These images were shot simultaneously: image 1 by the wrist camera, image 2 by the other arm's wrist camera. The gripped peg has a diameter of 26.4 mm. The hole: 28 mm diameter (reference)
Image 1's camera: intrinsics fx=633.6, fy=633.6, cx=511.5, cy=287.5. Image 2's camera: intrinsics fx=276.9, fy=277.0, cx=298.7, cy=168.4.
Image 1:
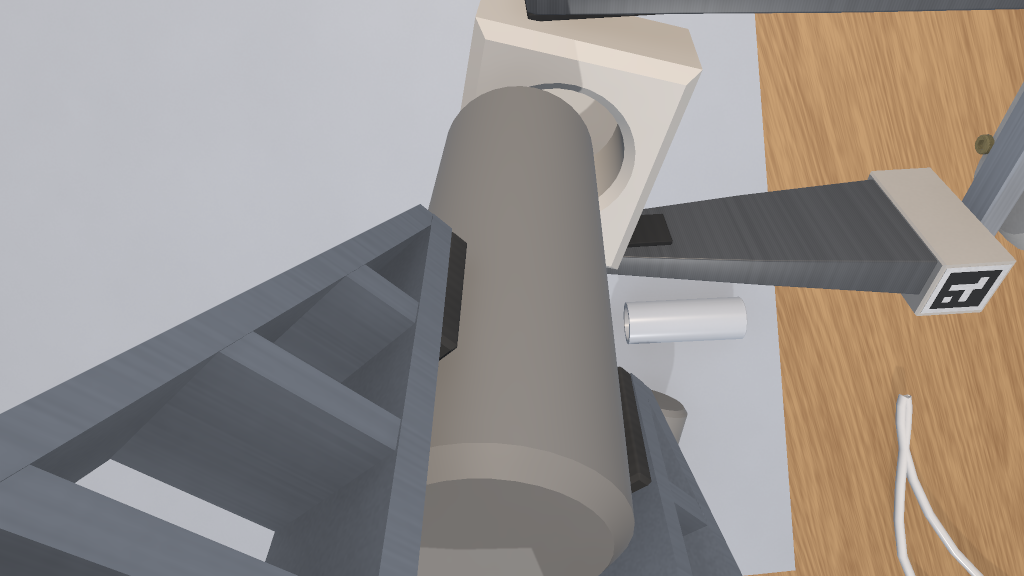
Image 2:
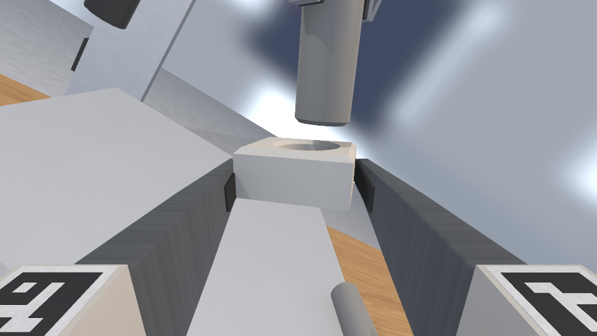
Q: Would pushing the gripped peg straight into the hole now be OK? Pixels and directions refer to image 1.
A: No. Swing the gripped peg's rear end 2° further from the camera, pivoting on its leading end. Shift the gripped peg 6.7 mm to the right and 6.8 mm further from the camera. Then guide it straight in.
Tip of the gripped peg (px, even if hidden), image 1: x=519, y=152
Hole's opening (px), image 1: x=553, y=159
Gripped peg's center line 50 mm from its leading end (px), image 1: x=504, y=352
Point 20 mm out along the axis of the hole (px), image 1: x=551, y=219
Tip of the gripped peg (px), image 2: x=321, y=123
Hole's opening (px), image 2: x=305, y=144
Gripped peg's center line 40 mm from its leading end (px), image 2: x=330, y=32
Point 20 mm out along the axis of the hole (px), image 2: x=307, y=100
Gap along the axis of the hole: 9.6 mm
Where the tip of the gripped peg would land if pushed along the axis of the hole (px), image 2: x=320, y=142
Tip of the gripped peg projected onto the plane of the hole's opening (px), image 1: x=522, y=126
